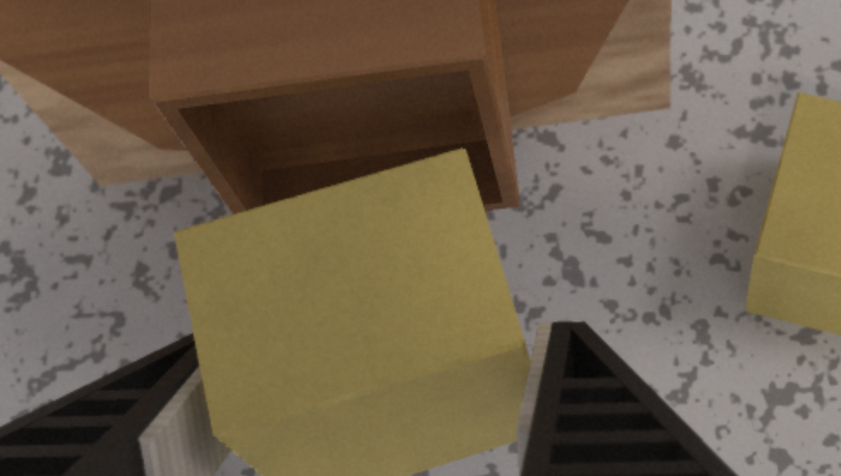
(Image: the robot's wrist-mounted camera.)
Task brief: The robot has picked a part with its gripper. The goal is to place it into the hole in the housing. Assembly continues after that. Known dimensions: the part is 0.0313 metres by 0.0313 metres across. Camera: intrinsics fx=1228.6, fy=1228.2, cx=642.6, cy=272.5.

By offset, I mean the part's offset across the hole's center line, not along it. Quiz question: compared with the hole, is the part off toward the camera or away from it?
Toward it
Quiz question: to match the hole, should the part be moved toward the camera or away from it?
Away from it
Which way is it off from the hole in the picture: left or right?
Left
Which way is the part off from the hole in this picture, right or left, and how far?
Left, 0.9 mm
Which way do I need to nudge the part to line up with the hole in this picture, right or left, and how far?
Right, 0.9 mm
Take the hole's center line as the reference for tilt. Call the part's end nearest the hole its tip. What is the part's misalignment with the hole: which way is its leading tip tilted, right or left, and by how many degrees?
Left, 10 degrees
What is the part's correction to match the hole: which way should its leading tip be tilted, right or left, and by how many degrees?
Right, 10 degrees
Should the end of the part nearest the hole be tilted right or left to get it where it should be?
right
